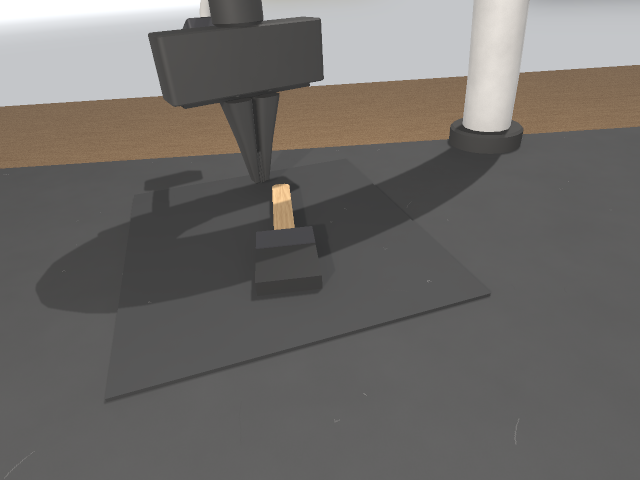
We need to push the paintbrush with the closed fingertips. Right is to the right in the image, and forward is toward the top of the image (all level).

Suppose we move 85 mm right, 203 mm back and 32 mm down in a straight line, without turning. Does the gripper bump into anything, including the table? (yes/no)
yes
